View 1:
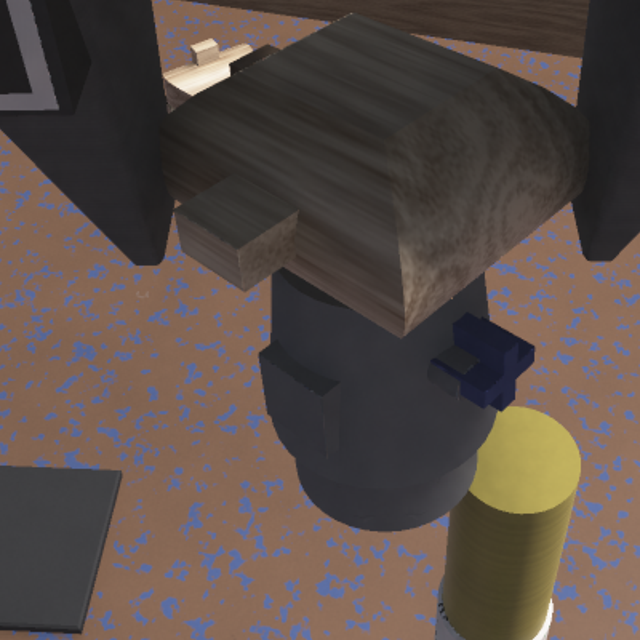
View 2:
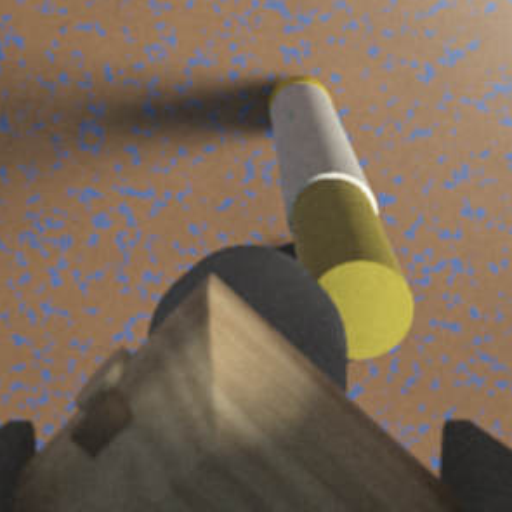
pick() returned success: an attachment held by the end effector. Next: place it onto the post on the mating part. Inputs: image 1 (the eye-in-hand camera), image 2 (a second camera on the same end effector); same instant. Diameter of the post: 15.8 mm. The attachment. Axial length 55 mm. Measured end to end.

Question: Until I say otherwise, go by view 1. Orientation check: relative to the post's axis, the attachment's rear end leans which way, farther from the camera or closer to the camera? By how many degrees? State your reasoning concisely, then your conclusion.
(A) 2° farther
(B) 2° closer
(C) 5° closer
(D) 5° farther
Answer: If it were straight, the attachment would be seen about 34° from end-on
It's seen about 39° from end-on
Its rear end leans 39 - 34 = 5° farther from the camera, so its leading end points closer to the camera
So: D
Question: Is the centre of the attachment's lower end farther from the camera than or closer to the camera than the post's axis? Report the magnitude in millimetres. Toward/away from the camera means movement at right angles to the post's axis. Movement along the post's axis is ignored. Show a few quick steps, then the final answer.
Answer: View 1: leading end at (386, 456), post at (517, 457)
View 2: leading end at (248, 318), post at (359, 310)
Let g be the gap along the axis, d the offset away from view 1's camera, and s the offset to the right in view 1
s ≈ -16.3 mm
In view 1 it looks -2.9 mm out along the axis: 0.56 g + 0.82 d + 0.09 s = -2.9
In view 2 it looks -3.1 mm out along the axis: 0.48 g - 0.8 d + 0.36 s = -3.1
Solving: g = 1.3 mm, d = -2.7 mm
So: closer, 2.7 mm
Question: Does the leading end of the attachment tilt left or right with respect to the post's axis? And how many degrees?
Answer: right, 3°
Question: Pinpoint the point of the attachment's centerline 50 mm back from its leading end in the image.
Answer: (369, 115)
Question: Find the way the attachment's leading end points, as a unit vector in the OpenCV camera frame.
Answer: [0.05, 0.79, 0.61]
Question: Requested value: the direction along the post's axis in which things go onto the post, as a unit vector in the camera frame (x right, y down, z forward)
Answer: [0.02, 0.73, 0.68]
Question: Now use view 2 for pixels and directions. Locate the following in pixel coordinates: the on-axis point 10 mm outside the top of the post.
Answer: (370, 345)
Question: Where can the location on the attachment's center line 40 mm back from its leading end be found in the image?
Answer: (240, 475)
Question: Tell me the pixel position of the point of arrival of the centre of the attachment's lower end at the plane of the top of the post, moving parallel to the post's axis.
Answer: (248, 314)
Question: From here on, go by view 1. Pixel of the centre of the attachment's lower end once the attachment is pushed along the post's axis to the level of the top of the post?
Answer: (386, 461)
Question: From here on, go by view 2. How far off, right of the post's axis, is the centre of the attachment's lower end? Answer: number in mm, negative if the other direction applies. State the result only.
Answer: -16.4
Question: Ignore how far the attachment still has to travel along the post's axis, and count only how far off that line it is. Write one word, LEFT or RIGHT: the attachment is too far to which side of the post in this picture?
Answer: LEFT
